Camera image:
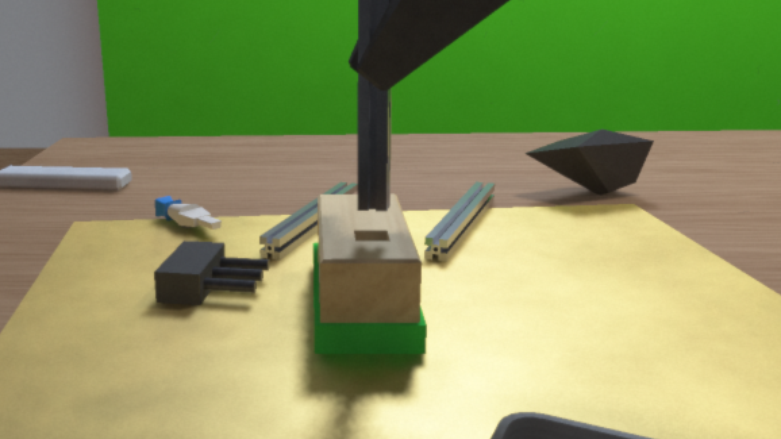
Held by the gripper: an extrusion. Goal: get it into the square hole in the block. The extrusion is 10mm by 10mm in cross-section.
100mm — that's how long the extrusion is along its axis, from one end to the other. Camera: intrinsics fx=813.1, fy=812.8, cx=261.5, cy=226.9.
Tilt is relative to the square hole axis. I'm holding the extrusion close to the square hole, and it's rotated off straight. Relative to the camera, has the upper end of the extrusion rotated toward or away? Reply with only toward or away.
away
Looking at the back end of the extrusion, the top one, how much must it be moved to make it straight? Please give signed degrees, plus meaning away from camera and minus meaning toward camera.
-5.0°
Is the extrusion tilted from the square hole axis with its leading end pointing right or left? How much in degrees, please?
right, 0.4 degrees
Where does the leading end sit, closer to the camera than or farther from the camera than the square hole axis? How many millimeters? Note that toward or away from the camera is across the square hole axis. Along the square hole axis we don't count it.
closer, 5 mm
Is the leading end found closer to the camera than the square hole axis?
yes
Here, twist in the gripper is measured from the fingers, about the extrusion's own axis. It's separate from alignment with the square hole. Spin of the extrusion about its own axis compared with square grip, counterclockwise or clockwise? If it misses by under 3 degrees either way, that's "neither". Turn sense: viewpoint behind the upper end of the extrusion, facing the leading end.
clockwise
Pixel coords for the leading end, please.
(373, 208)
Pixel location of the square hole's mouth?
(371, 235)
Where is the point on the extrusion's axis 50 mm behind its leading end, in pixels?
(375, 59)
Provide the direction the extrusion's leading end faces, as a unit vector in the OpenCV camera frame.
[0.02, 0.97, 0.23]
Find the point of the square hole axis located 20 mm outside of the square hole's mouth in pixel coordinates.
(372, 180)
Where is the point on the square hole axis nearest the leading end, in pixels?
(372, 203)
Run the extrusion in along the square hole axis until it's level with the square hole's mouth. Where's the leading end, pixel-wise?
(373, 240)
